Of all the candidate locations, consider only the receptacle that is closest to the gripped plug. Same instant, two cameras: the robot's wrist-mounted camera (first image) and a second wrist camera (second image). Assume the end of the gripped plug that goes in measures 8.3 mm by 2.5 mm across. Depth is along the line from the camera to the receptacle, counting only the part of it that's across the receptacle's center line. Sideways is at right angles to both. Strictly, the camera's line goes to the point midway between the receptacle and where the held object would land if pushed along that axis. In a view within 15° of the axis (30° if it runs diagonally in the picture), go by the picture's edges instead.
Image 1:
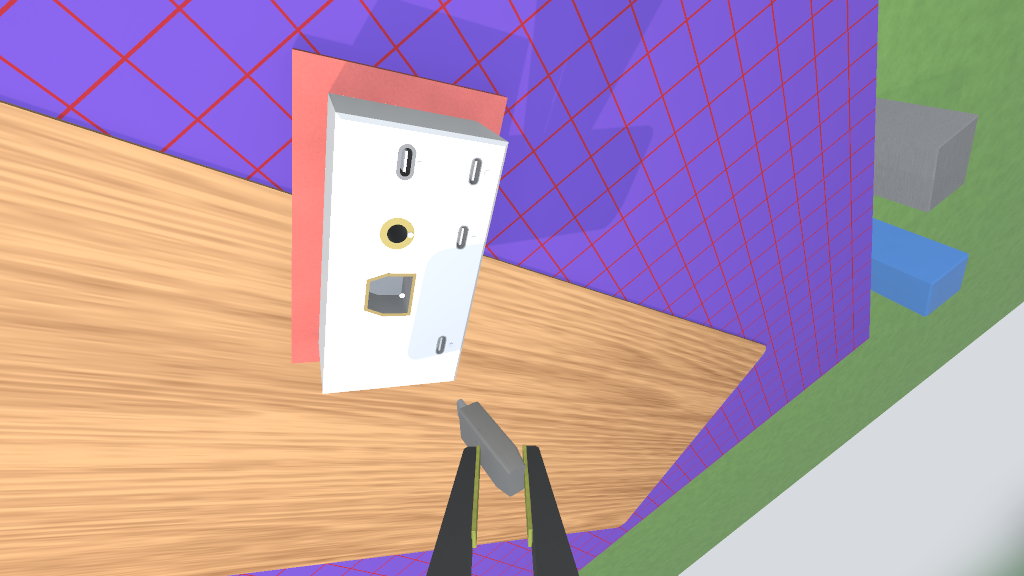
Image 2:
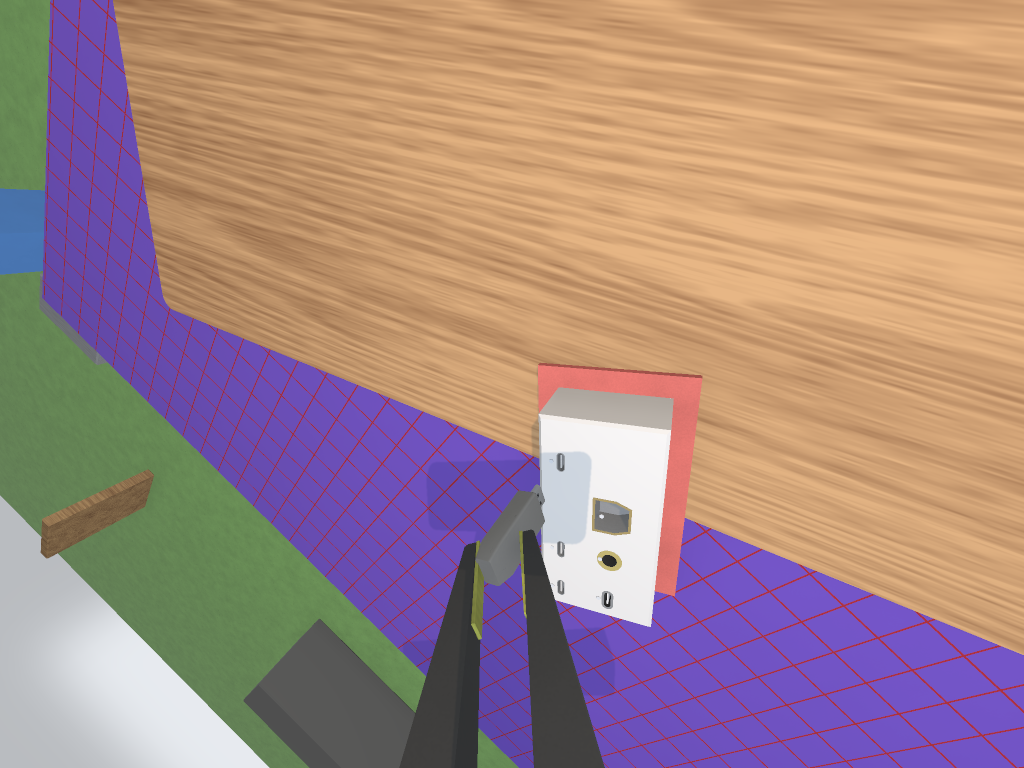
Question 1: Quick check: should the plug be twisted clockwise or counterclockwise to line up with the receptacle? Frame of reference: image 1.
clockwise
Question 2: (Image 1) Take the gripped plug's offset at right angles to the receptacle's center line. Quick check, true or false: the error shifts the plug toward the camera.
False
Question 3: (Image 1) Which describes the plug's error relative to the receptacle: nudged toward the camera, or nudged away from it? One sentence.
It's nudged away from the camera.
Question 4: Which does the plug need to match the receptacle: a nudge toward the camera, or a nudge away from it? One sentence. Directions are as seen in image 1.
It needs a nudge toward the camera.
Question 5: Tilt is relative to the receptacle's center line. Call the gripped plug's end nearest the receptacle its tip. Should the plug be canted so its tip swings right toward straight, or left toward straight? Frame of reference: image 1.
Right
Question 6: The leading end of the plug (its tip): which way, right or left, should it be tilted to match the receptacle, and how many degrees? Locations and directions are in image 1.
Right, 11°
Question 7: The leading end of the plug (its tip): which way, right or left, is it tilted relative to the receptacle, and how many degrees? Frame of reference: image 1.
Left, 11°
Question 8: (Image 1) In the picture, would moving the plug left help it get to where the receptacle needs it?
No
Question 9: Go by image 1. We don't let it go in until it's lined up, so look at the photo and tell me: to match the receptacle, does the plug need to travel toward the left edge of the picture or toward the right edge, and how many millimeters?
Toward the right edge, 2.5 mm
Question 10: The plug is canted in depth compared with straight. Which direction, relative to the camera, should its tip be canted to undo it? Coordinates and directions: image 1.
Toward the camera
